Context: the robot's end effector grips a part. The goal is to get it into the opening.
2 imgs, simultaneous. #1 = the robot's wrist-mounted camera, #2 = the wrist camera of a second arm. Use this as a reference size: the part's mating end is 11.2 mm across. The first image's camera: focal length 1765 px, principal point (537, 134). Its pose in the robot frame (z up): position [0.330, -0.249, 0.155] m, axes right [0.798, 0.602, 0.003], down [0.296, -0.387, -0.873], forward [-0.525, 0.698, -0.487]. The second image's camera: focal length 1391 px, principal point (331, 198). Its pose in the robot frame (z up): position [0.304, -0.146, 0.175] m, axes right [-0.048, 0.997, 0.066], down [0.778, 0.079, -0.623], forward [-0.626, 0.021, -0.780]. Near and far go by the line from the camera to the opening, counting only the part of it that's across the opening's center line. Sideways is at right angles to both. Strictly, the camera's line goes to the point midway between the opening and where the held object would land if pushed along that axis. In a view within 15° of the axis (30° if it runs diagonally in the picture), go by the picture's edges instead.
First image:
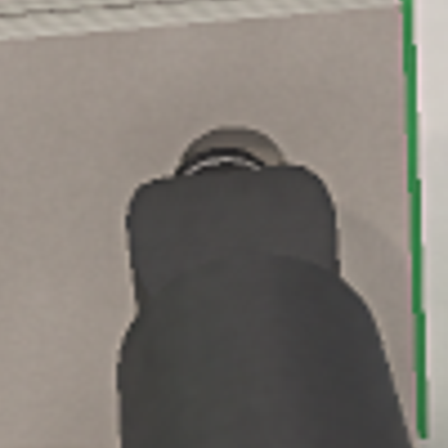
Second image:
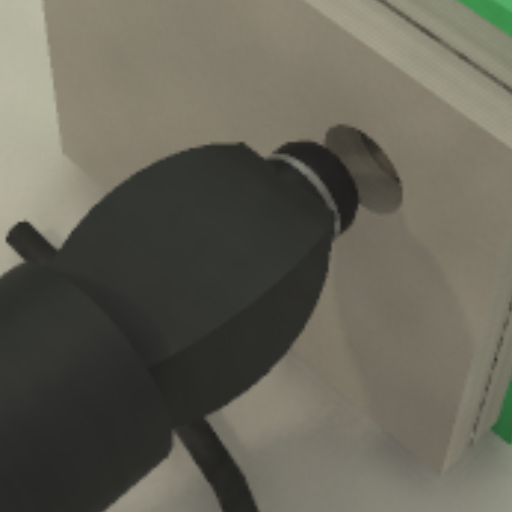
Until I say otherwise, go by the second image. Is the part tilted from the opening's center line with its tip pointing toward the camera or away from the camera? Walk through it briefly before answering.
If it were straight, the part would be seen about 61° from end-on
It's seen about 58° from end-on
Its back end leans 61 - 58 = 3° toward the camera, so its tip points away from the camera
Final answer: Away

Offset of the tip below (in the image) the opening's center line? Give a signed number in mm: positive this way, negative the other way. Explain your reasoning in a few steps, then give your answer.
Tip at (324, 179), opening at (362, 170)
Gap along the axis ≈ 4.6 mm
Pushed straight in, it lands at (354, 156)
Its miss has a component of 15.7 px up in the image
Scale that way ≈ 9.28 px/mm
Offset = 15.7 / 9.28 = 1.7 mm
Final answer: -1.7
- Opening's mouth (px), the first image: (232, 174)
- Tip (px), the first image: (221, 189)
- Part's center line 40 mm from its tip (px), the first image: (259, 414)
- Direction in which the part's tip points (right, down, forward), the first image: [-0.23, -0.44, 0.87]
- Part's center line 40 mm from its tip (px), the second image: (30, 409)
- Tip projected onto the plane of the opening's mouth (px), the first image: (218, 166)
